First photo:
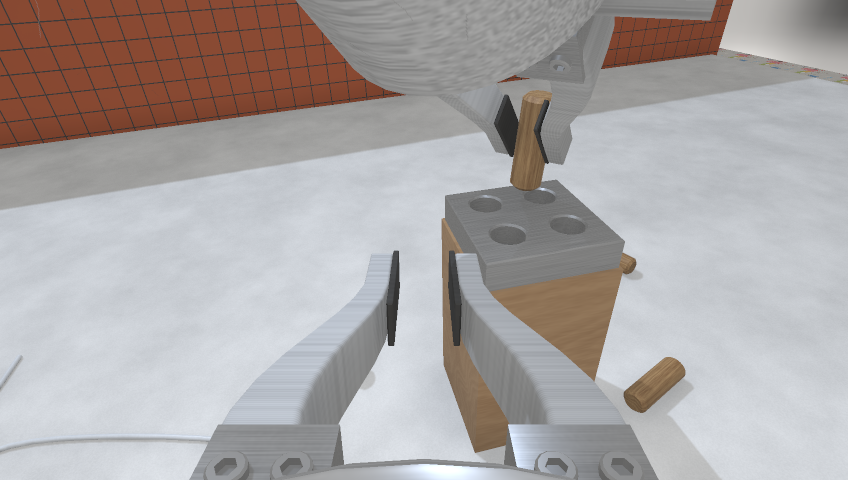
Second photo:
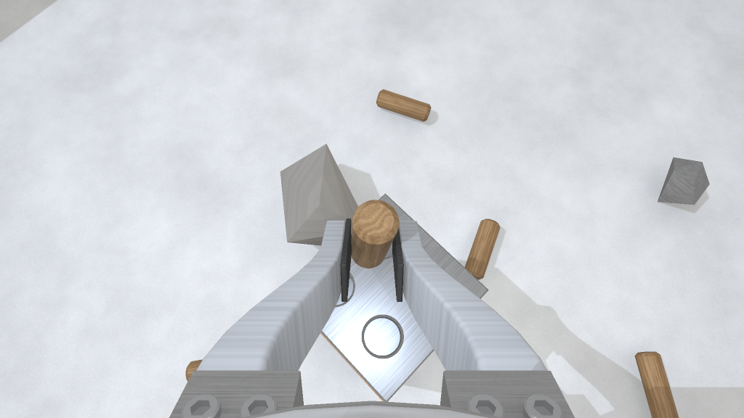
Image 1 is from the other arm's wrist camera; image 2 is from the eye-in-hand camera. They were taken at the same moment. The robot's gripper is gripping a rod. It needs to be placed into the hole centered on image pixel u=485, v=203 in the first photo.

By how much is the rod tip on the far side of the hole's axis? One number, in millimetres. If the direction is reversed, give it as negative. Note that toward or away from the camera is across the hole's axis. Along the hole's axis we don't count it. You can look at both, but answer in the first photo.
+6.5
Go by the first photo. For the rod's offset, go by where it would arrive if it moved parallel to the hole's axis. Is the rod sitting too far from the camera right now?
Yes
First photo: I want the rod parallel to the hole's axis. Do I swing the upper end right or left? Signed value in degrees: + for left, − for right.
+3.8
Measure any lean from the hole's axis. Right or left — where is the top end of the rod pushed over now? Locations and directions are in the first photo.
It is pushed over to the right.
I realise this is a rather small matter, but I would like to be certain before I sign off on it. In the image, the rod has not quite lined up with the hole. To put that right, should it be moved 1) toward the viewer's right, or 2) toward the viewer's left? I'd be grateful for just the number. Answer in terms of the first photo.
2
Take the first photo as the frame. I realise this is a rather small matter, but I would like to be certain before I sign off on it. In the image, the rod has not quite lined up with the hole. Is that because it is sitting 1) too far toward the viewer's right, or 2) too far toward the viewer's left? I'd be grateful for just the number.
1
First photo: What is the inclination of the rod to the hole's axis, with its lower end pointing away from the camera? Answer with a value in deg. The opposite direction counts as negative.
+0.9
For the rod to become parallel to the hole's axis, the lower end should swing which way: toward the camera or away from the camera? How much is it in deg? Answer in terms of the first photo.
toward, 0.9 deg
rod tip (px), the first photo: (524, 185)
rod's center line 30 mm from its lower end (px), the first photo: (536, 116)
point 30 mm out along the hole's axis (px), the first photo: (489, 135)
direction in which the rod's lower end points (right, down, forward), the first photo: [-0.03, 0.82, 0.57]
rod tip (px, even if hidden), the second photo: (368, 251)
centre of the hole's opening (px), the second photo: (334, 286)
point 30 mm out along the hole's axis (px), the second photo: (325, 272)
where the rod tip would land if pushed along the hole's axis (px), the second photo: (368, 254)
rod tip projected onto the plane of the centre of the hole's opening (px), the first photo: (523, 198)
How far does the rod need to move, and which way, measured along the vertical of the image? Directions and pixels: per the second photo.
11.7 mm toward the bottom
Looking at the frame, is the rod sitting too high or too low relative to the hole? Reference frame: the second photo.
Too high
